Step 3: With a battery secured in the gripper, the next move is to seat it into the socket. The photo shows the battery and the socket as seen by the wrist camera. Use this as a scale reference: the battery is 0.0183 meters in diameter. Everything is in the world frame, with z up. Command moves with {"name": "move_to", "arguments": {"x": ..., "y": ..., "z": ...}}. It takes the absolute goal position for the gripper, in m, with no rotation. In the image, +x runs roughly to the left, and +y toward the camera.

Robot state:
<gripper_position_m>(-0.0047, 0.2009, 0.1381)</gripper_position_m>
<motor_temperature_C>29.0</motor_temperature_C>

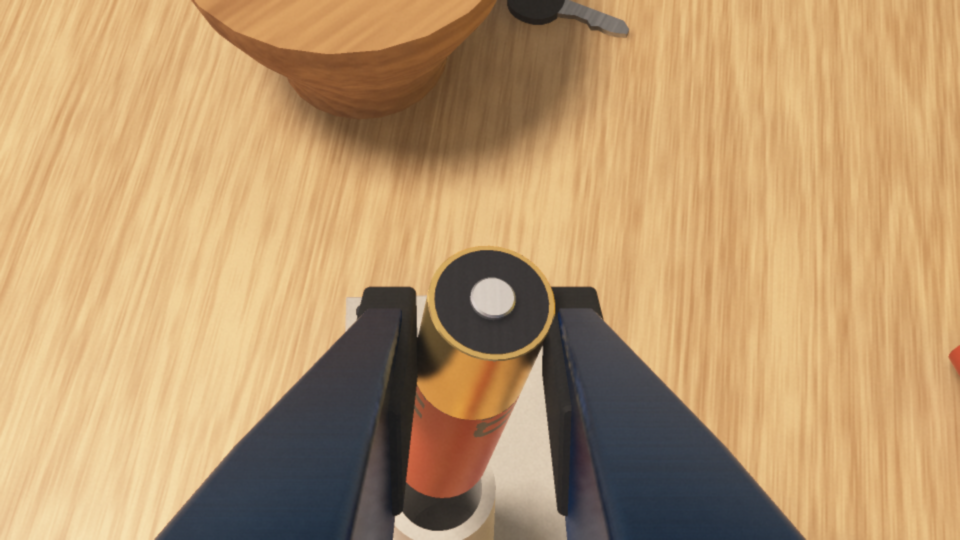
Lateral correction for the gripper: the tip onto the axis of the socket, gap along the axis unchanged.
{"name": "move_to", "arguments": {"x": -0.0032, "y": 0.1978, "z": 0.1381}}
